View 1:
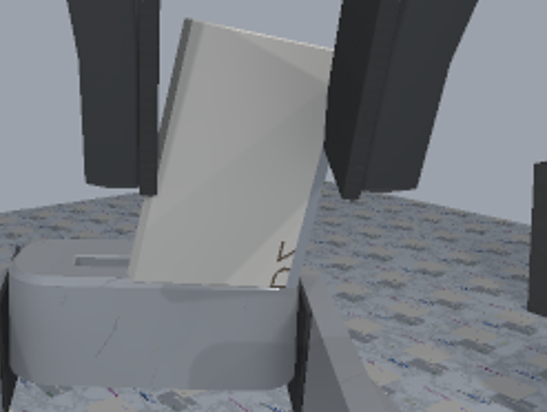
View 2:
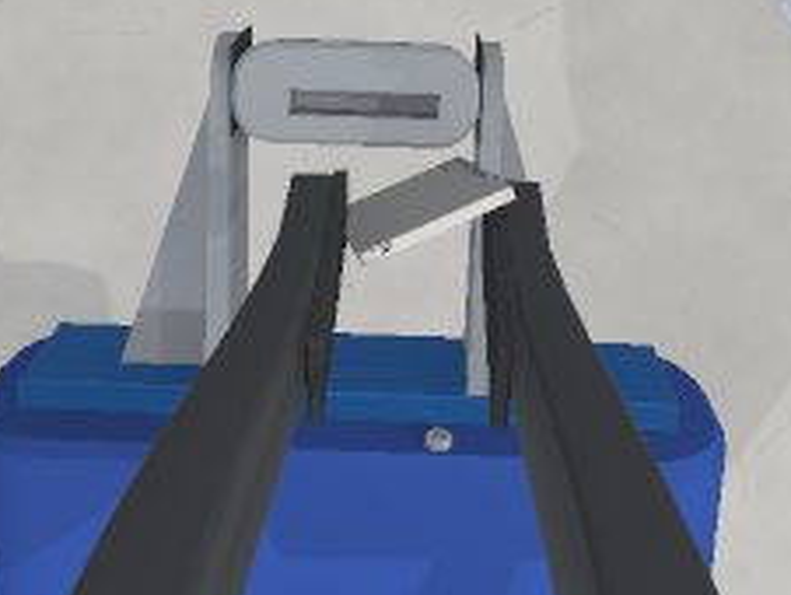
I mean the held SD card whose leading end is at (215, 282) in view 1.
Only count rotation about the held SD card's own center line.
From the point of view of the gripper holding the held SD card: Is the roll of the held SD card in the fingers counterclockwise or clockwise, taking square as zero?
counterclockwise
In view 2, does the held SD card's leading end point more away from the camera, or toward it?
away
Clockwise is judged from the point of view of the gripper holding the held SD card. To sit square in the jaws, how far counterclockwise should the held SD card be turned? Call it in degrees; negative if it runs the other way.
-24
